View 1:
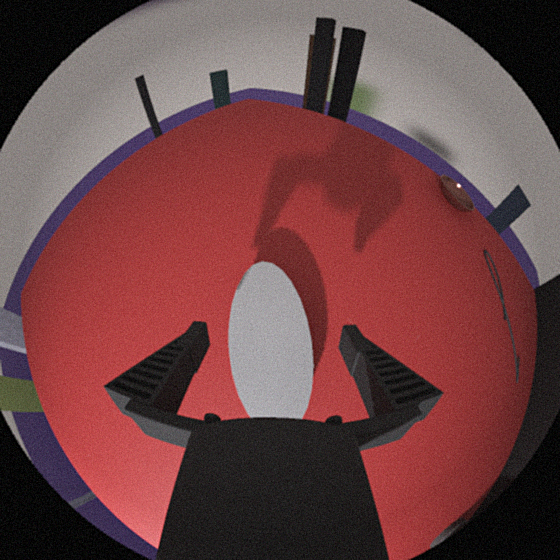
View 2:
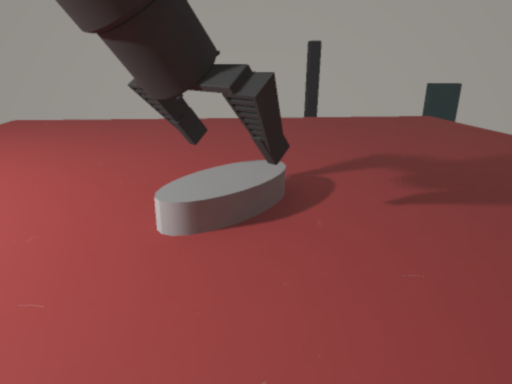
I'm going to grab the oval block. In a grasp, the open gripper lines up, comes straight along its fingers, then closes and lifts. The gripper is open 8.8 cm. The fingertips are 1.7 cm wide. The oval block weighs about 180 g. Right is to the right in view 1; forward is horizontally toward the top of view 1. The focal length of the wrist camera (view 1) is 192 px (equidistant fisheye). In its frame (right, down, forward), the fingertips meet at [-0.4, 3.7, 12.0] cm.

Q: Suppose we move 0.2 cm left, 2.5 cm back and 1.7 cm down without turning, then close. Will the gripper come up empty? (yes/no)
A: yes

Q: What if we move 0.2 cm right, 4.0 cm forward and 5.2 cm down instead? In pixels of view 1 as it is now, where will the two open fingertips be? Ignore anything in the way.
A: [231, 299] and [321, 301]

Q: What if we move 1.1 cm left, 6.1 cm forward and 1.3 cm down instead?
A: [210, 262] and [315, 264]

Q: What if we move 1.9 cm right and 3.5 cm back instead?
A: [235, 388] and [367, 383]

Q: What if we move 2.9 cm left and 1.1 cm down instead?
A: [178, 332] and [295, 339]

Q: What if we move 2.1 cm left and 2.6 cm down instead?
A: [195, 336] and [304, 341]

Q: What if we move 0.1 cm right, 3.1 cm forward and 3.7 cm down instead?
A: [226, 304] and [325, 306]
